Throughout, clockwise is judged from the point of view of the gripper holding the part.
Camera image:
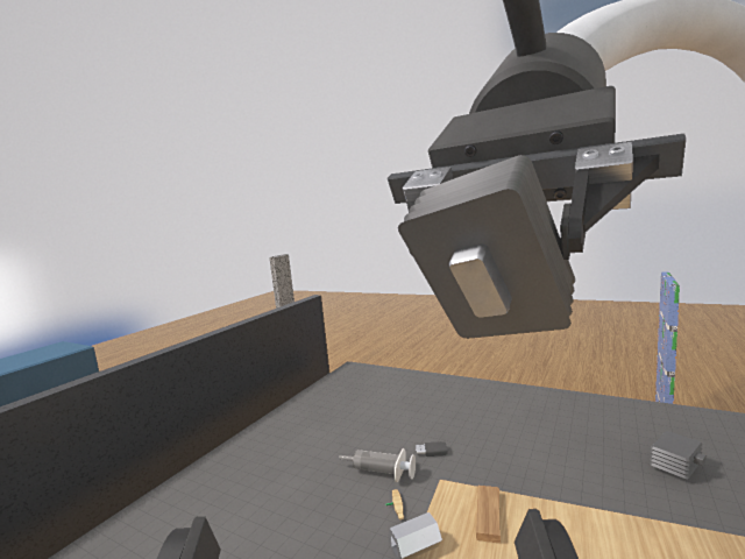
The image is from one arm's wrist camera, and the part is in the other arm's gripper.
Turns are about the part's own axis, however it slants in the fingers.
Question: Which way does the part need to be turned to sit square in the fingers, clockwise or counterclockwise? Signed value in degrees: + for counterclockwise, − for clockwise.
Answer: 13

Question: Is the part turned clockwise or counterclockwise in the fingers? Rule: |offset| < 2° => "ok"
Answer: clockwise
